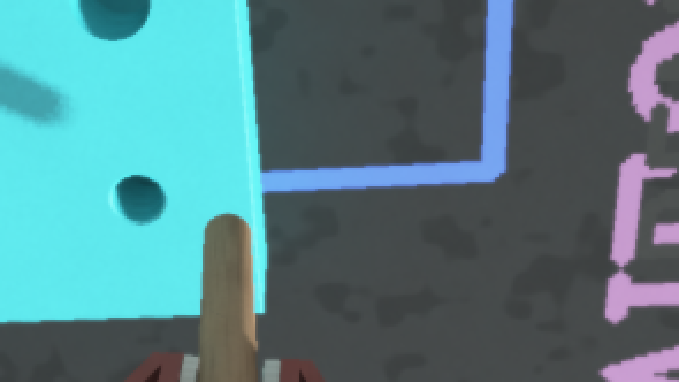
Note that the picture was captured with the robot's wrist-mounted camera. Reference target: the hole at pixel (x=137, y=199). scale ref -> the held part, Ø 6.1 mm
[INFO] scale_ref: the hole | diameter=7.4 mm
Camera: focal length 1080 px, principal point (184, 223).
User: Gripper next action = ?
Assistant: Swing the held part's tail end 3° left, pivoting on its tip. Shift the held part 13 mm left and 5 mm farther from the camera. Then guide it straight in.
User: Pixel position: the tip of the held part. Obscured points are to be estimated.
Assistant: (227, 234)
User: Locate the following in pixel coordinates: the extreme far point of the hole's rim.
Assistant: (134, 222)
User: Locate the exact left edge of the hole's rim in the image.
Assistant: (112, 194)
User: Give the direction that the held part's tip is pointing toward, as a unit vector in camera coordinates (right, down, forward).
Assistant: [0.04, -0.47, 0.88]
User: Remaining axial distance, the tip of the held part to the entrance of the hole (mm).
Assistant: 14 mm
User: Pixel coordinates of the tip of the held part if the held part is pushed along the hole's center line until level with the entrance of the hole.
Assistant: (233, 185)
